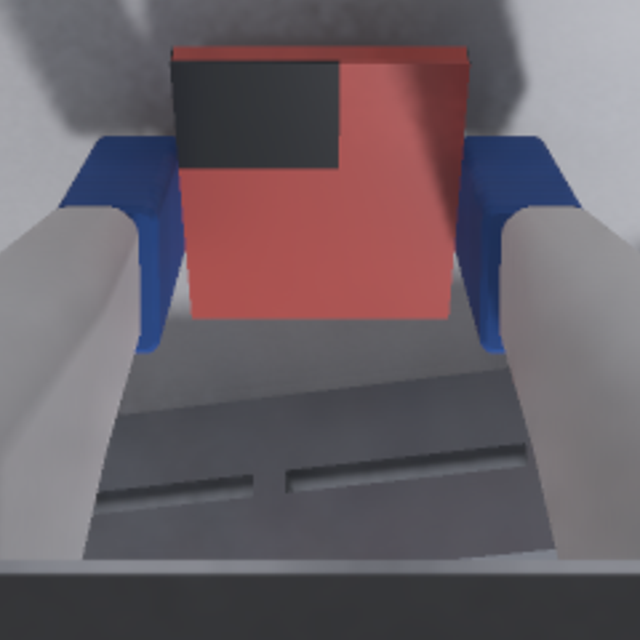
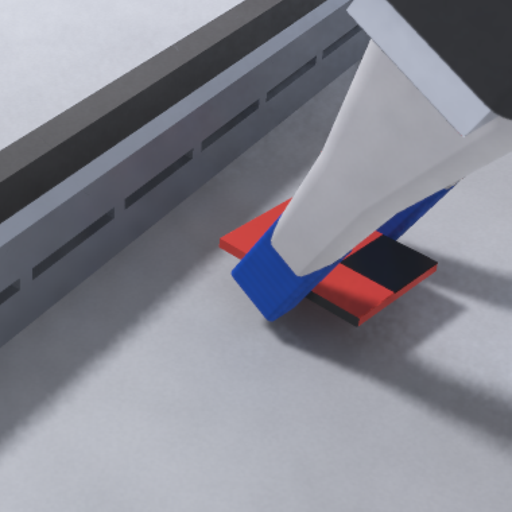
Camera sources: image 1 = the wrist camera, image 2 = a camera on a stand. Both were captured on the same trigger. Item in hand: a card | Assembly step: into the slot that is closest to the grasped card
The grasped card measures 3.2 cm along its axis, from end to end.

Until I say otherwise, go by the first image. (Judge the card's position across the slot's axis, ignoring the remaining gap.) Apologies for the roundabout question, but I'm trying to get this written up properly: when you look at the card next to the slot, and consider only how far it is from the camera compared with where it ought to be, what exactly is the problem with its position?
It's too far from the camera
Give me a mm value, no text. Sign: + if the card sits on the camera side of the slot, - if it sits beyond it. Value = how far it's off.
-5
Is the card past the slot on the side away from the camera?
Yes
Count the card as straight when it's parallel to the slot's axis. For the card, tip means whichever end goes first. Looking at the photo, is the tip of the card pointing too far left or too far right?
It's pointing too far left.
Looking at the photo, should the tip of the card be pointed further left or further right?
It should be pointed further right.
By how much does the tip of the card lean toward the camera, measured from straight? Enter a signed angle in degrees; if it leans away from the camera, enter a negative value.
-3°
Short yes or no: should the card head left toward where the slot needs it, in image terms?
No
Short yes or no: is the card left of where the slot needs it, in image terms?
Yes
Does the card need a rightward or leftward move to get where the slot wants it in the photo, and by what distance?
Rightward, 4 mm
